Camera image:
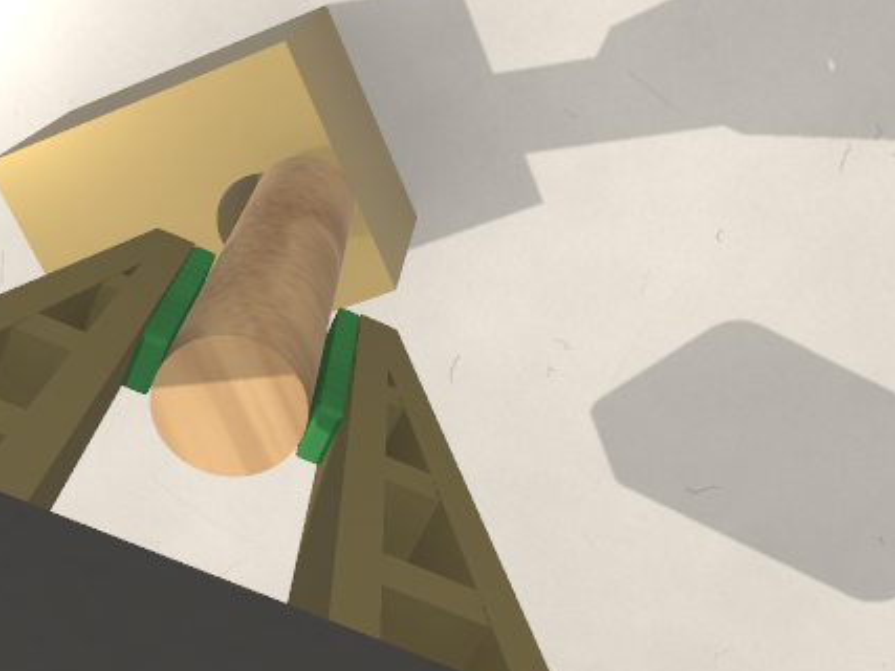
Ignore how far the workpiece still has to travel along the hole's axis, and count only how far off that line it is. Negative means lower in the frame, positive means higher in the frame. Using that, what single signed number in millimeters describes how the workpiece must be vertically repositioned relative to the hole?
-4.4 mm
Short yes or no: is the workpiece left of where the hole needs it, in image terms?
No
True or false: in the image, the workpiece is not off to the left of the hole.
True
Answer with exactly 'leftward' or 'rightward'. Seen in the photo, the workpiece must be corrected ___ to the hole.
leftward
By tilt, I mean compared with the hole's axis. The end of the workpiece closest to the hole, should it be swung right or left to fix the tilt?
It should be swung right.
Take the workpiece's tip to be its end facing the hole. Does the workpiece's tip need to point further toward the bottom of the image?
No
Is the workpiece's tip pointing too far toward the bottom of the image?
Yes
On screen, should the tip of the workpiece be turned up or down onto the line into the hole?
up
